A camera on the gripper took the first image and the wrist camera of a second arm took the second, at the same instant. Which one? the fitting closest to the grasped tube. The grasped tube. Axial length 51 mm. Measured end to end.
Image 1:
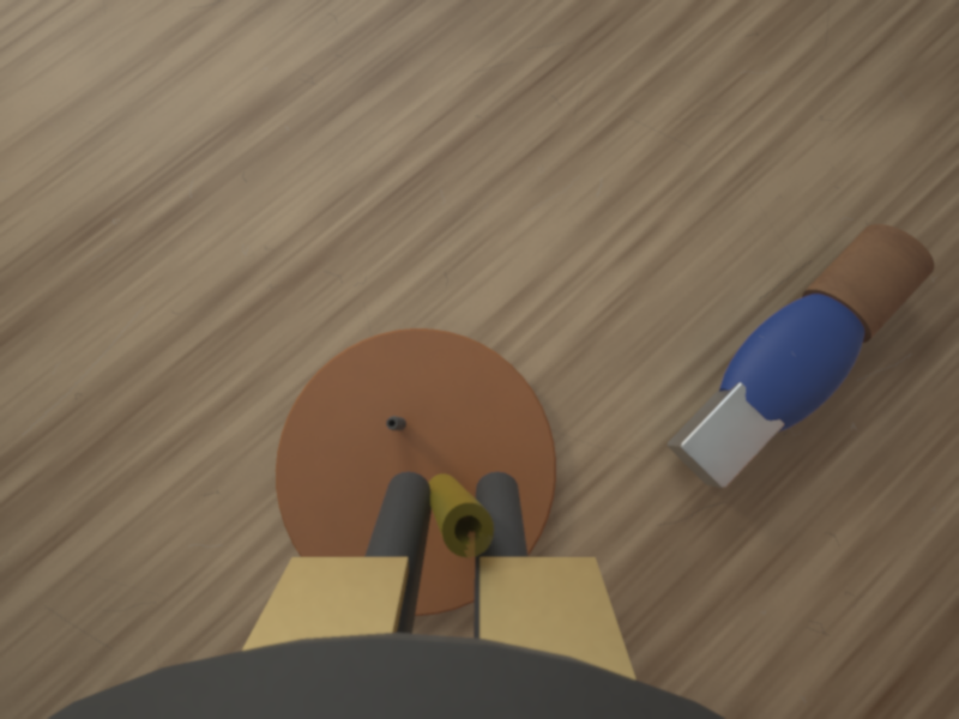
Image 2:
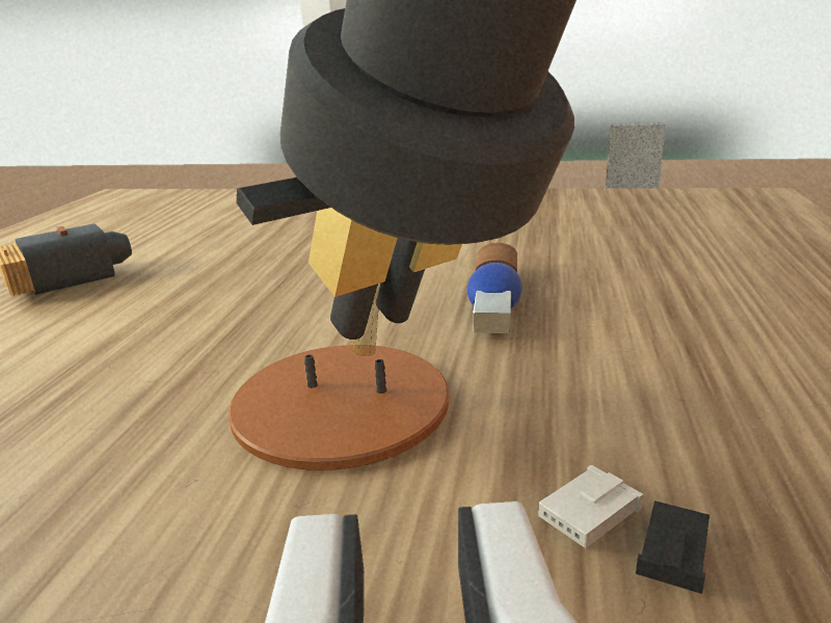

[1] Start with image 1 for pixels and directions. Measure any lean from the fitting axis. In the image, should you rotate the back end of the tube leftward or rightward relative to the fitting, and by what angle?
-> Leftward, 9.4°
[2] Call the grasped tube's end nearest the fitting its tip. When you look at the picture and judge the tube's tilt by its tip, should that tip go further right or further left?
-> The tip should go further right.
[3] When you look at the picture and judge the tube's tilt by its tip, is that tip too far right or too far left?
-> The tip is too far left.
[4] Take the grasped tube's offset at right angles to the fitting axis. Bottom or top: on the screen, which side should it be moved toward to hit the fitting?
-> bottom
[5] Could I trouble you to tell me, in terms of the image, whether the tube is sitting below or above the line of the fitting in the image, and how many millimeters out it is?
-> Above, 5 mm
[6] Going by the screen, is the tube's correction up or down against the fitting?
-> The correction is down on the screen.
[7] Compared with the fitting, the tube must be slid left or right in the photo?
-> Right
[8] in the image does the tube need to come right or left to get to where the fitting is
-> right
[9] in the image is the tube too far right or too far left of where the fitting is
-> too far left
